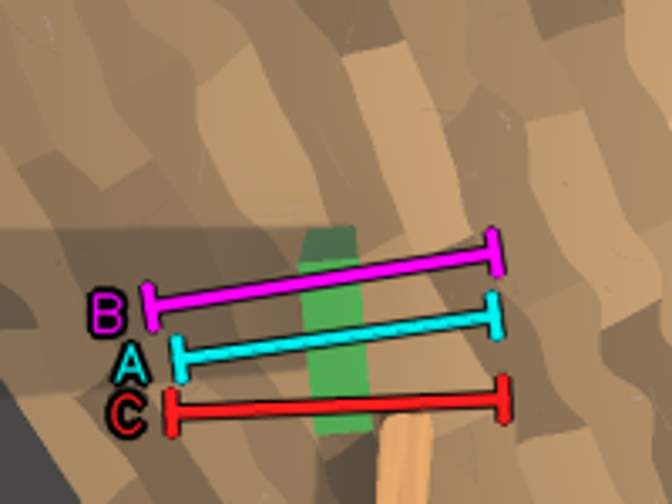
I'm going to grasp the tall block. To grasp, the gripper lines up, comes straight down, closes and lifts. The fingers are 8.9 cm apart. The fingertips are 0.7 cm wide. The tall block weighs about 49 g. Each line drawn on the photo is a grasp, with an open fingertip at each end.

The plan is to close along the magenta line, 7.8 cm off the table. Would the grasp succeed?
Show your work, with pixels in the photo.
Open fingertips: [150, 307] and [494, 252]
Way in: clear.
Between the pads: nothing. They close 0.7 cm short of it.
Answer: No.
